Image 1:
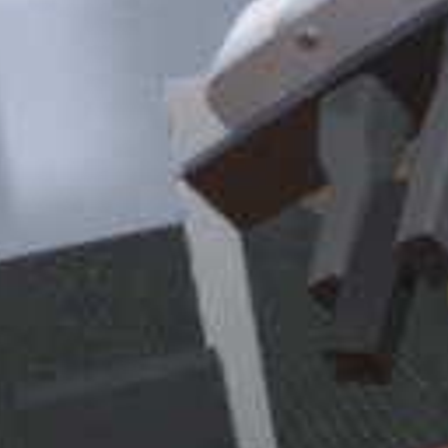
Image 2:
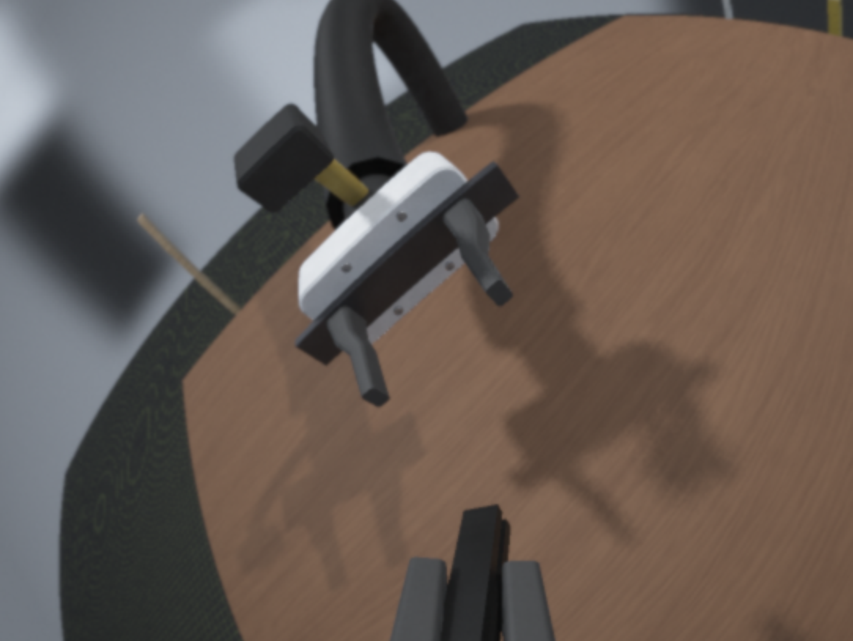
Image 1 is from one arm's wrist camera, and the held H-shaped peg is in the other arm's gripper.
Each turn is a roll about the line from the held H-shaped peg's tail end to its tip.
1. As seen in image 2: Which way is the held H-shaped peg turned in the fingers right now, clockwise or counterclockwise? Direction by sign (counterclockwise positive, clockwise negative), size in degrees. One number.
24.5

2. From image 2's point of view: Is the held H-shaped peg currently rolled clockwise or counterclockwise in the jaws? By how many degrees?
Counterclockwise, 24.5 deg

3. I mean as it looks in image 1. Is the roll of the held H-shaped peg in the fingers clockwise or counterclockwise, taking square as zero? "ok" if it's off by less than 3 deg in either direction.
Clockwise

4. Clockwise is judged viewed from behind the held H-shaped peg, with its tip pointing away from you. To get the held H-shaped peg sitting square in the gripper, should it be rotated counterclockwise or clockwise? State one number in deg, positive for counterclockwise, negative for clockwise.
-24.5

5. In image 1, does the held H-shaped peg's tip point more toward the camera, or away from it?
Toward
